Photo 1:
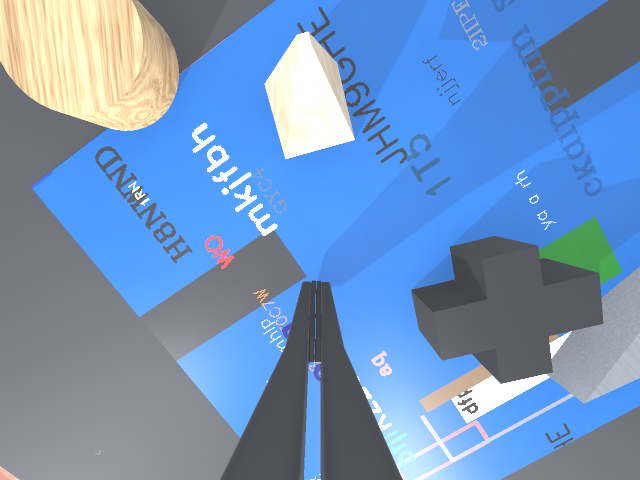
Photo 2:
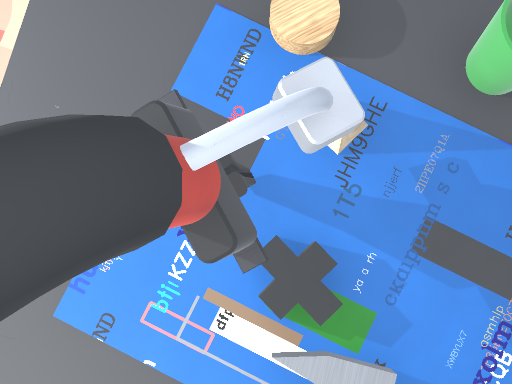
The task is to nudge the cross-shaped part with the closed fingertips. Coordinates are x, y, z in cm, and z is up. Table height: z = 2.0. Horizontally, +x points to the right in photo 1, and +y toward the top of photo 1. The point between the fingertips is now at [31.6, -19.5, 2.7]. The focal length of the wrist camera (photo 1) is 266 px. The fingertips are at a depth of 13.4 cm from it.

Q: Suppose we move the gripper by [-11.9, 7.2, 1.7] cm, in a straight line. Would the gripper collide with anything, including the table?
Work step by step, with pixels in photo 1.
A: Path of the gripper's tip: [315, 292] to [10, 134]
Height above the table: 0.7 cm to 2.4 cm
Nothing is in the way.
Answer: No.
